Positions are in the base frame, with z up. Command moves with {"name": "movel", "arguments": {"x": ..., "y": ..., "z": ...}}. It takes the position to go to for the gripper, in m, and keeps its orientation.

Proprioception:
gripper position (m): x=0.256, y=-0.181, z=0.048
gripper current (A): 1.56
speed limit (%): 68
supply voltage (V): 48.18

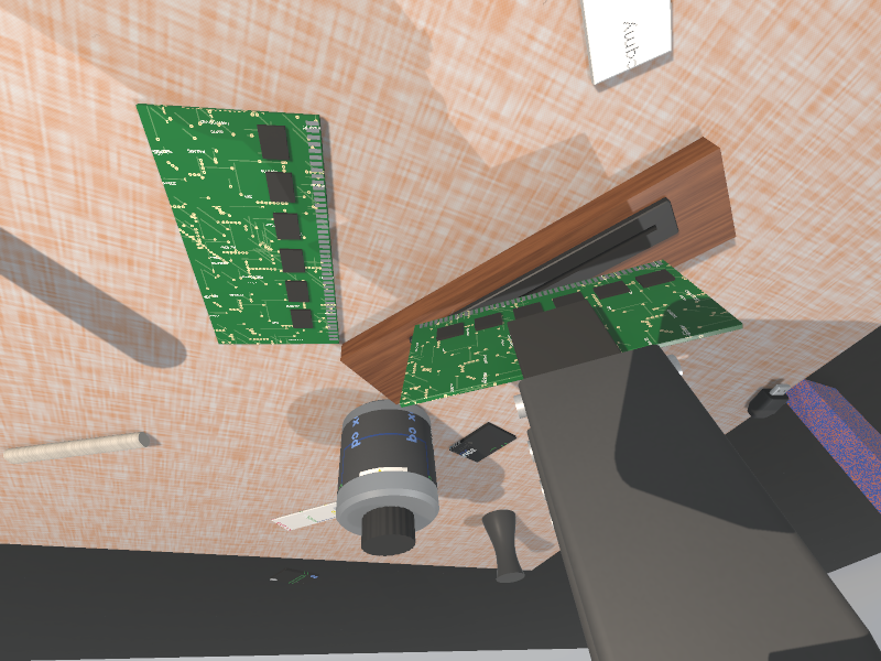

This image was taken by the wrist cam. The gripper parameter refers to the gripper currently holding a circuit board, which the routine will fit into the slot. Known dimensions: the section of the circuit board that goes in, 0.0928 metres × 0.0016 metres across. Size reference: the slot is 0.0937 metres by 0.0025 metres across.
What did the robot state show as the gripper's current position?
x=0.256, y=-0.181, z=0.048
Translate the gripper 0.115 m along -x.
{"name": "movel", "arguments": {"x": 0.141, "y": -0.181, "z": 0.048}}
